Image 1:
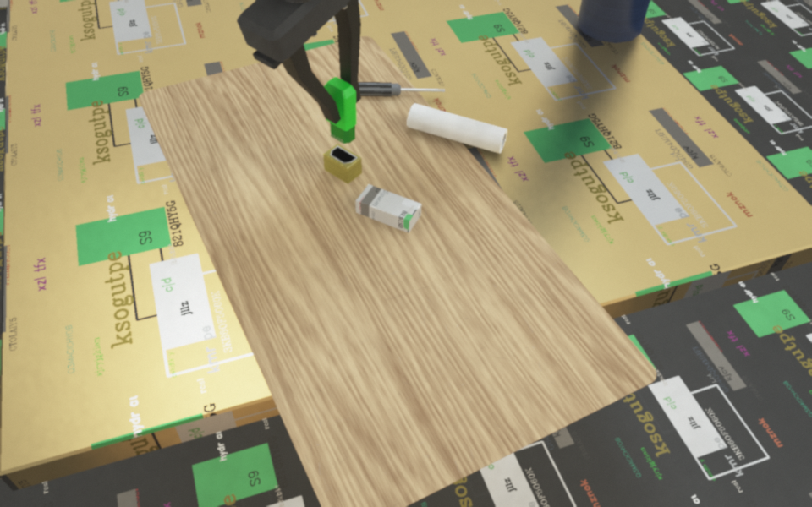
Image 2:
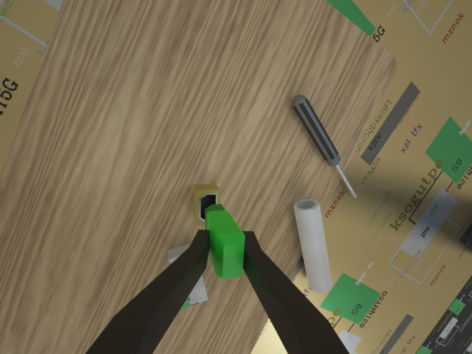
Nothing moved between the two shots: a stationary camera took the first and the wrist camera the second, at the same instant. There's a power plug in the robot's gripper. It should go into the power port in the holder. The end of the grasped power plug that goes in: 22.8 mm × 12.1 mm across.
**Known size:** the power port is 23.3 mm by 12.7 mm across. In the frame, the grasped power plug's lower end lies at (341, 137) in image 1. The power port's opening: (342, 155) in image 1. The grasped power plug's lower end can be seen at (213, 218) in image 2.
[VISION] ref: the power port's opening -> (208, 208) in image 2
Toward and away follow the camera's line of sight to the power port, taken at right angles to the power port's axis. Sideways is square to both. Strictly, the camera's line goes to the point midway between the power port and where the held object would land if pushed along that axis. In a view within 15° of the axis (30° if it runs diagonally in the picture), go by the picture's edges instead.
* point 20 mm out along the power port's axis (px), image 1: (341, 139)
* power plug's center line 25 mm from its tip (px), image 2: (219, 233)
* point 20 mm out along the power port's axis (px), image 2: (212, 217)
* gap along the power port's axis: 22.7 mm
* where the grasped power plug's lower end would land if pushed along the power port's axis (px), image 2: (208, 208)
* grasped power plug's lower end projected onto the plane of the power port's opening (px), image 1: (342, 155)
